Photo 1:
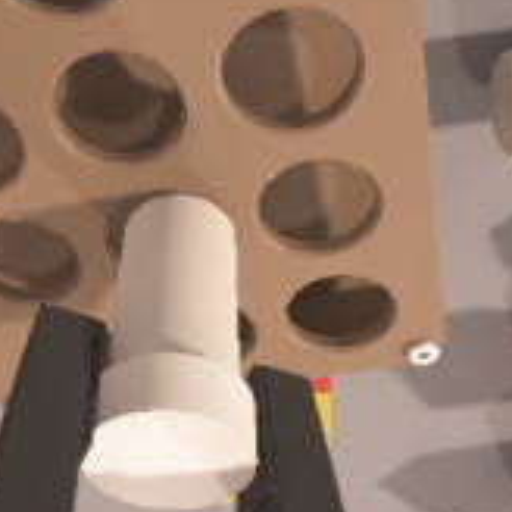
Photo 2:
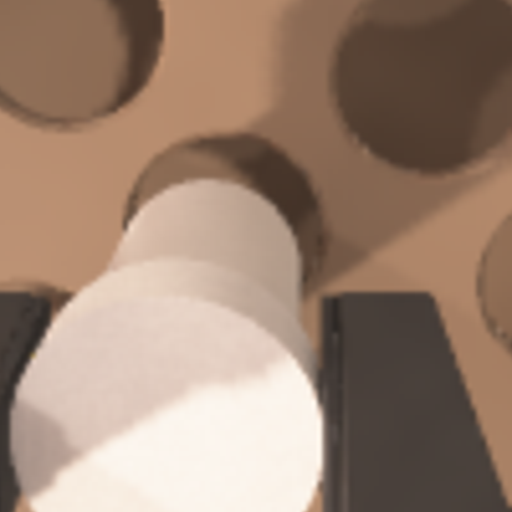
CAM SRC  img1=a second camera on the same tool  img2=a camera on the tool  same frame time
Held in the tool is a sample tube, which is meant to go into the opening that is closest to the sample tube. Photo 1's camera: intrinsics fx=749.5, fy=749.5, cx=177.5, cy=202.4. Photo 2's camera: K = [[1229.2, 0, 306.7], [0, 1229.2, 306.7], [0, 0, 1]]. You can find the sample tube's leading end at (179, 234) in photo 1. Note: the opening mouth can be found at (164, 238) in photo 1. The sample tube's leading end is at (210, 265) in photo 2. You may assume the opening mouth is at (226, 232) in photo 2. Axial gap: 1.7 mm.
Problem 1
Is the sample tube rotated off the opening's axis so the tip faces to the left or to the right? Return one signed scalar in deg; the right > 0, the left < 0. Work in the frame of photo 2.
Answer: 0

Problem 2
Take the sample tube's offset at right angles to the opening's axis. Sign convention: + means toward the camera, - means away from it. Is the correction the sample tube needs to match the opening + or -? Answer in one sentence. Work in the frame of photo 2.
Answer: The correction is +.

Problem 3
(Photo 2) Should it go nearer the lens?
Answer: Yes

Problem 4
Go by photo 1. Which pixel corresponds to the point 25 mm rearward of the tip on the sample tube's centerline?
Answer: (174, 329)

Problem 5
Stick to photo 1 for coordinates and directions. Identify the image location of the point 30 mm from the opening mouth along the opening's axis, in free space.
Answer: (156, 354)

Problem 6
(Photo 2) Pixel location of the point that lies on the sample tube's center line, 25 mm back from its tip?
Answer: (193, 336)

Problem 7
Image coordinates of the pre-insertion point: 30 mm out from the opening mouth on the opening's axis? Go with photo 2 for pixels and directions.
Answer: (208, 313)

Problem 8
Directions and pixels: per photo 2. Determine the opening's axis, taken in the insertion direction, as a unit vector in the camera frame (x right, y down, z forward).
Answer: [0.00, -0.33, 0.95]

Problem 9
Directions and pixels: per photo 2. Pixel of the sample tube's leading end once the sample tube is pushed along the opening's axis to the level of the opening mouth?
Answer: (211, 261)

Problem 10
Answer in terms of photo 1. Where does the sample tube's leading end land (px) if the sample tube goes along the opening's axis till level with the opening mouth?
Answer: (180, 228)
